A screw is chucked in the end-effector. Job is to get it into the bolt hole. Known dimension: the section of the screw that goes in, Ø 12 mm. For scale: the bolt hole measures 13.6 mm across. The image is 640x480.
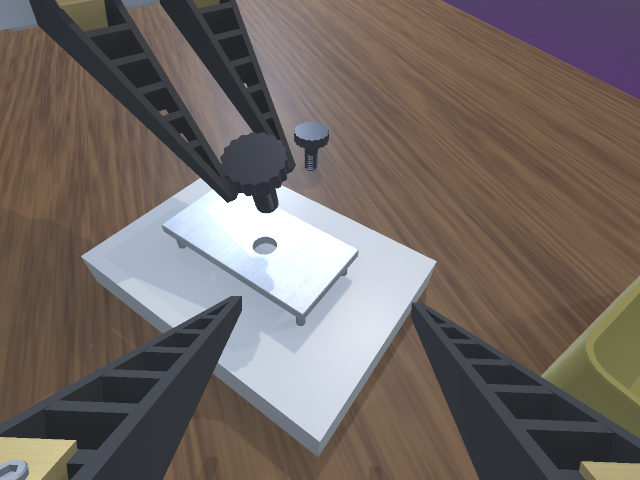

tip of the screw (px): (267, 204)
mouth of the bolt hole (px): (264, 245)
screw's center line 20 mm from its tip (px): (260, 180)
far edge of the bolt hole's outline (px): (264, 236)
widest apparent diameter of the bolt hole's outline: 24 px
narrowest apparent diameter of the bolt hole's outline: 18 px
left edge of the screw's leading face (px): (256, 205)
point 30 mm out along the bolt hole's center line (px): (260, 205)
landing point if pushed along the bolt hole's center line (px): (270, 242)
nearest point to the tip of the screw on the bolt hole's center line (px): (260, 207)
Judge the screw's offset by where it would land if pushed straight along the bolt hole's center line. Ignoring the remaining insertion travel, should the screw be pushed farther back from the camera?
No.
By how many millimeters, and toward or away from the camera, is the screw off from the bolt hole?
2.1 mm away from the camera.
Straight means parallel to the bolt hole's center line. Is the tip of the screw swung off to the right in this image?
Yes.
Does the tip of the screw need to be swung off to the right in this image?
No.
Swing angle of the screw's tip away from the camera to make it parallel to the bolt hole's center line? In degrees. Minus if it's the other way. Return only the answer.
-14
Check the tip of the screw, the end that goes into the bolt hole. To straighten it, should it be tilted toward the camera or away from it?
Toward the camera
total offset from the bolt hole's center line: 4.1 mm
